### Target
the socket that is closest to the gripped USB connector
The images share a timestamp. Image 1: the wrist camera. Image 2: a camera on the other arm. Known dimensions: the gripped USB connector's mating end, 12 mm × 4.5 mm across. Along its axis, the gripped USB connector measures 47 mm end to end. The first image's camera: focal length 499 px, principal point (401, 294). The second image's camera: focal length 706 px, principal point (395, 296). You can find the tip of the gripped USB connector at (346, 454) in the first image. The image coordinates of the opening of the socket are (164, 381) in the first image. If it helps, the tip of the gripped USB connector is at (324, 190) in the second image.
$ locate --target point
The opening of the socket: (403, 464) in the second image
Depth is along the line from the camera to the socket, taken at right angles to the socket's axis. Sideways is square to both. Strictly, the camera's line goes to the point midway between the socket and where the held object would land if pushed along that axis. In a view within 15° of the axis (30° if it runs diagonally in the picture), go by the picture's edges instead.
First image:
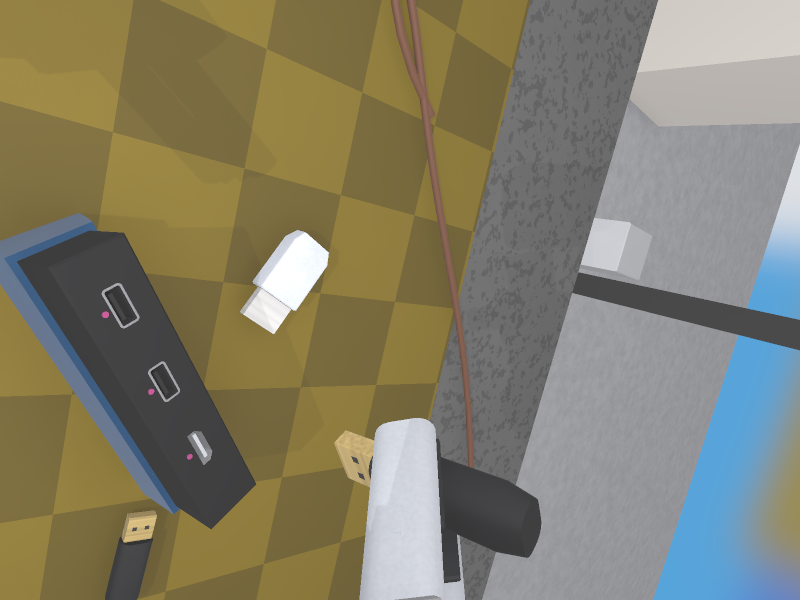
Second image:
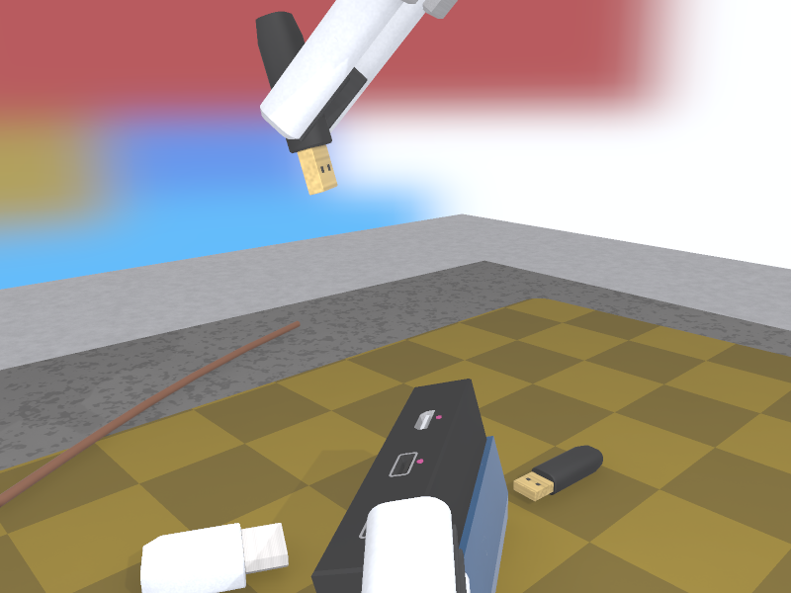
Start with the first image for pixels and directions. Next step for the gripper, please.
It's lined up and straight, so guide it straight in.
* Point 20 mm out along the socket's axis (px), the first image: (196, 394)
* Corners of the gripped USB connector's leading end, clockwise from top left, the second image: (309, 195), (324, 189), (338, 185), (324, 191)
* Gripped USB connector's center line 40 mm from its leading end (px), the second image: (281, 44)
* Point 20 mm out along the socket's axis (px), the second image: (386, 404)
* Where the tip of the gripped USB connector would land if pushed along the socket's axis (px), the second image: (403, 464)
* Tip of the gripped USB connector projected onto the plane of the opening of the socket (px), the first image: (164, 381)
